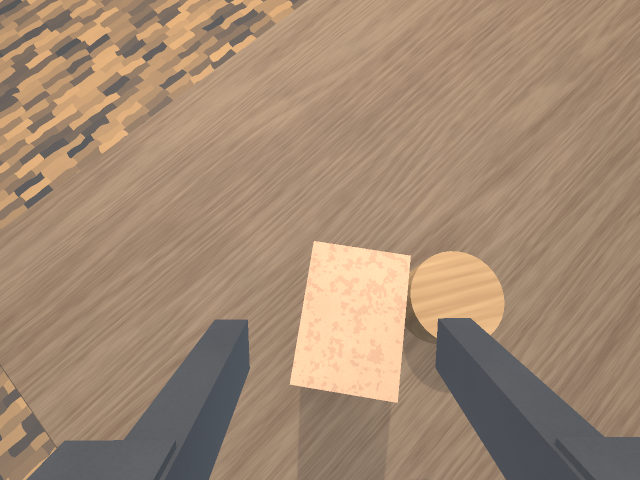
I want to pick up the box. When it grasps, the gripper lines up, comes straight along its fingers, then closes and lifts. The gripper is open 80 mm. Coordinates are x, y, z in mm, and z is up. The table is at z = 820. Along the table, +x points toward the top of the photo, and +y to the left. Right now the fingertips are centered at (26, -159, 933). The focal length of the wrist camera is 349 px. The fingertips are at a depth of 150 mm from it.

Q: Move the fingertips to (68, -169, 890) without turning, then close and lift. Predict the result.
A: It's held firmly, and lifts cleanly.

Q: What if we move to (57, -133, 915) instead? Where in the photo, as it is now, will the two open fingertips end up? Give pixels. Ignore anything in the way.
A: (206, 280) and (366, 279)

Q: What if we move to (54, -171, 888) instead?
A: (288, 292) and (427, 291)

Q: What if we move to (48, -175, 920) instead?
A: (290, 295) and (456, 294)

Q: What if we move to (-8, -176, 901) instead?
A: (292, 415) and (456, 414)

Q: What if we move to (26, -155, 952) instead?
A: (229, 344) and (442, 342)

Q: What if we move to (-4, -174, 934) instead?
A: (281, 421) and (480, 420)

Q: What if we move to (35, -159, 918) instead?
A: (256, 323) and (424, 322)

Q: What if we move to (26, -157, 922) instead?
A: (250, 343) and (424, 342)
